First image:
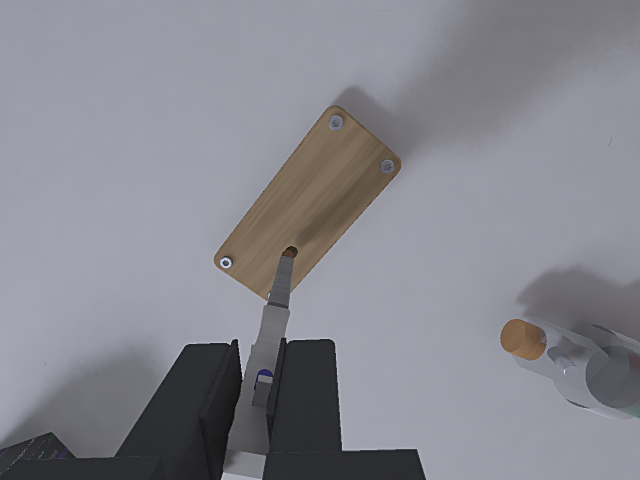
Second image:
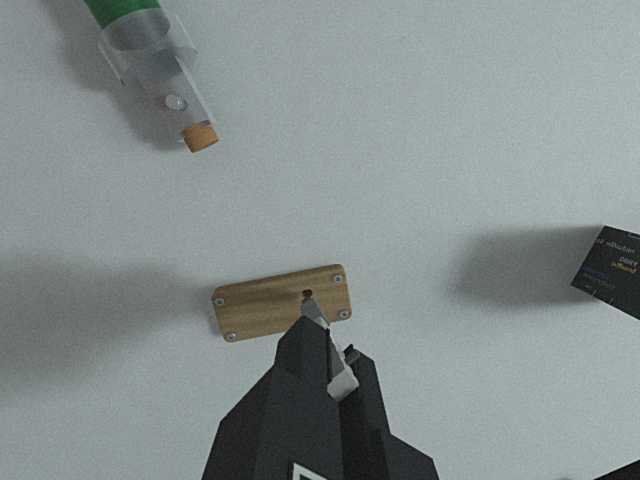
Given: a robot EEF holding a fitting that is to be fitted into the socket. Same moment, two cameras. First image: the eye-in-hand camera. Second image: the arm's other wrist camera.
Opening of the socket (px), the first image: [290, 253]
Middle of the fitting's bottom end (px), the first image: [287, 256]
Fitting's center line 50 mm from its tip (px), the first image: [267, 356]
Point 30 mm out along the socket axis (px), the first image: [282, 289]
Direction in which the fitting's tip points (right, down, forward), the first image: [0.04, -0.51, 0.86]
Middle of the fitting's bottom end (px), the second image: [306, 300]
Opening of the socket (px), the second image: [306, 293]
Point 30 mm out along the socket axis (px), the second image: [309, 320]
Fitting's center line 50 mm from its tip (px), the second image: [324, 344]
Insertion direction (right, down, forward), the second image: [-0.08, -0.30, 0.95]
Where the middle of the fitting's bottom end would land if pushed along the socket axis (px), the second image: [306, 295]
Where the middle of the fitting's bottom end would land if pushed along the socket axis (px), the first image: [288, 250]

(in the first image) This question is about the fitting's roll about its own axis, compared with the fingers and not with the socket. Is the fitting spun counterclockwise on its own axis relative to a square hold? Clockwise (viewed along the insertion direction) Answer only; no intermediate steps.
No

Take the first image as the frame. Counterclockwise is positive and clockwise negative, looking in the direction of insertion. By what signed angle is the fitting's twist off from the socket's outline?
+24°

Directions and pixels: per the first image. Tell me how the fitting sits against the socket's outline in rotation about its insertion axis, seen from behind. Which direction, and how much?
Counterclockwise, 24 degrees

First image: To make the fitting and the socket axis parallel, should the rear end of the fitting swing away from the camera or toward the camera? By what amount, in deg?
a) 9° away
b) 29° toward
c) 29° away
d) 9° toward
d

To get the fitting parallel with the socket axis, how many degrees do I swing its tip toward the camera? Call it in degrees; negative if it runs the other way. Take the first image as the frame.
-9
